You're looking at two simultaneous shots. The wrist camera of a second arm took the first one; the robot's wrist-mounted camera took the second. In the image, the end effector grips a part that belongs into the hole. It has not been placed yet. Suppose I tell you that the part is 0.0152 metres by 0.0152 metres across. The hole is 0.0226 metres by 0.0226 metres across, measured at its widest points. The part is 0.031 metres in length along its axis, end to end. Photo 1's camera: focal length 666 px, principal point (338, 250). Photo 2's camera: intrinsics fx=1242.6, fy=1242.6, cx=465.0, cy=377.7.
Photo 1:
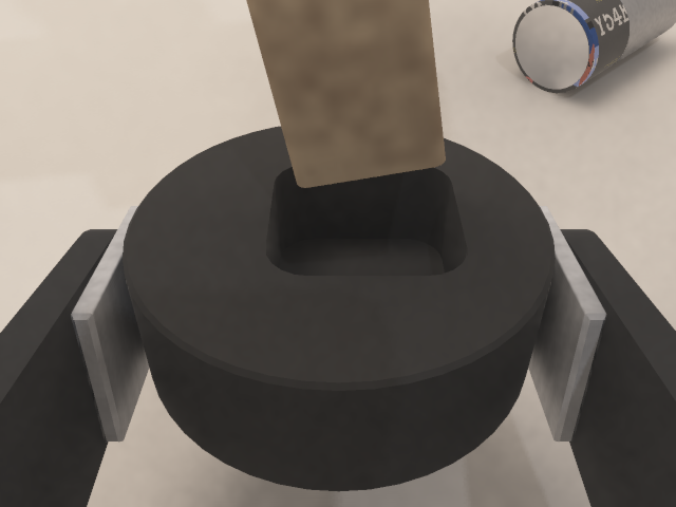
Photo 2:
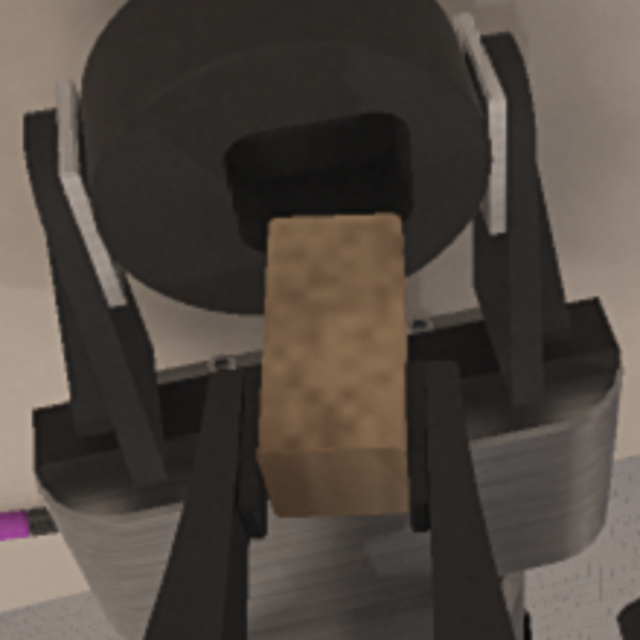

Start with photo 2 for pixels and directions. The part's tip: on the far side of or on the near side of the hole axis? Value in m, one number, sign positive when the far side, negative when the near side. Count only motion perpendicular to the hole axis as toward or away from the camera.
0.001

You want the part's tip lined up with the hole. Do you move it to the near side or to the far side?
Near side

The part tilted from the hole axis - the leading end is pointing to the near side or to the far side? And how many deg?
Far side, 1°

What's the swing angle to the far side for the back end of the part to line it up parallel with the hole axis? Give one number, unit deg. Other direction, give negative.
1

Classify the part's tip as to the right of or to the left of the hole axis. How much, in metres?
0.000 m

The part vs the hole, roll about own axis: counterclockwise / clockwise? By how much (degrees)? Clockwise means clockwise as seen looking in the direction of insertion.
0°

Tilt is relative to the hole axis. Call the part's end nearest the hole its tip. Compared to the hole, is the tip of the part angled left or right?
Right.

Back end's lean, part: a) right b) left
b
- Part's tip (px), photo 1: (368, 139)
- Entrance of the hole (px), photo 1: (364, 213)
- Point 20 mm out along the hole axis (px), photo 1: (369, 51)
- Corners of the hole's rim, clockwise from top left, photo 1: (276, 162), (447, 162), (473, 275), (261, 275)
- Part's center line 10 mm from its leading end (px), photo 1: (351, 52)
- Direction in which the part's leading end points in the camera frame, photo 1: [0.19, 0.77, 0.62]
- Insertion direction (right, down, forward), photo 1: [0.00, 0.77, 0.63]
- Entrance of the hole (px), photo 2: (322, 186)
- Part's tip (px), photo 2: (339, 256)
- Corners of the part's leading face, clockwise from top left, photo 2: (267, 218), (400, 213), (406, 291), (283, 296)
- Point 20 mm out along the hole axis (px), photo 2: (353, 316)
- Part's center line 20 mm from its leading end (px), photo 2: (338, 399)
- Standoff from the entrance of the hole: 0.010 m
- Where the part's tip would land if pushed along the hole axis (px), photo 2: (324, 191)
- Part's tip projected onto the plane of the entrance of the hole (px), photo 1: (365, 217)
